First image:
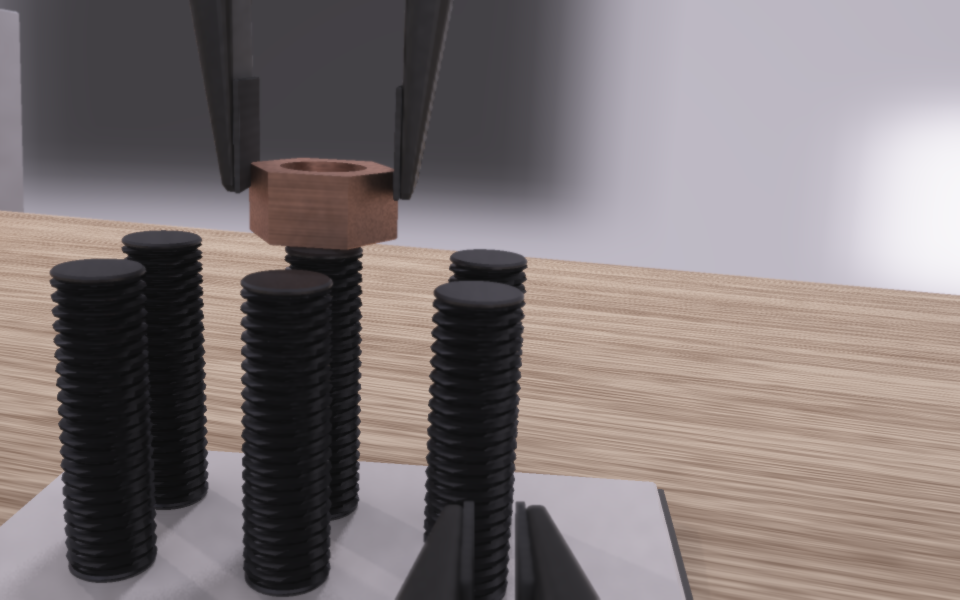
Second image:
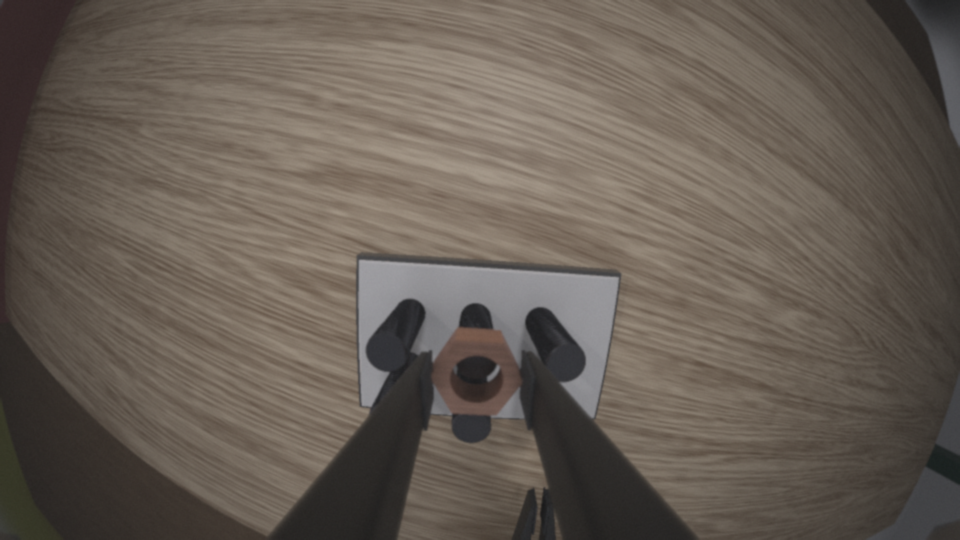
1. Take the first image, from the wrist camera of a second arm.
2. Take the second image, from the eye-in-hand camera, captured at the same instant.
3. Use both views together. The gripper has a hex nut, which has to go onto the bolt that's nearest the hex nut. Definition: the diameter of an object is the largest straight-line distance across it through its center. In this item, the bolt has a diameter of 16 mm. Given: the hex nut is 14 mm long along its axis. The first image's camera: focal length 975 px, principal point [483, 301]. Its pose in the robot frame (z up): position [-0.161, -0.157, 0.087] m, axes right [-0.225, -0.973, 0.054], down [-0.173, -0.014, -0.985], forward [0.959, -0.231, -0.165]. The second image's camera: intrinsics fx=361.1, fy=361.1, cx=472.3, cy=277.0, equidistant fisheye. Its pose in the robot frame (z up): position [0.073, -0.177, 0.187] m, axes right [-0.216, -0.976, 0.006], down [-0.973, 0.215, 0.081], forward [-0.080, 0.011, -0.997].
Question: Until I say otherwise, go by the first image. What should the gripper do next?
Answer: It's lined up and straight, so push it straight on.
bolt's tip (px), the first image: [324, 246]
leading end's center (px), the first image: [323, 235]
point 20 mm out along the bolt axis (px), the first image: [324, 145]
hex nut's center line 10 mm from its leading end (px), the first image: [323, 185]
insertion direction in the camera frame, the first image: [-0.05, 0.97, 0.25]
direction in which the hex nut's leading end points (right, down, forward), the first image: [-0.05, 0.97, 0.25]
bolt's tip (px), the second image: [476, 360]
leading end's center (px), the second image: [476, 363]
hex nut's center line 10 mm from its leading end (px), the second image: [476, 375]
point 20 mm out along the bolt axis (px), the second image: [477, 385]
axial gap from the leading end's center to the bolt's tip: 2.3 mm
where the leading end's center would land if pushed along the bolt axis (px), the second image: [476, 360]
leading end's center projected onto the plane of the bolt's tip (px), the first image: [323, 246]

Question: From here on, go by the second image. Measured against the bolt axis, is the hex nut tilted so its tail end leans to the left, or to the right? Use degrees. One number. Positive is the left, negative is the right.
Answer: 0
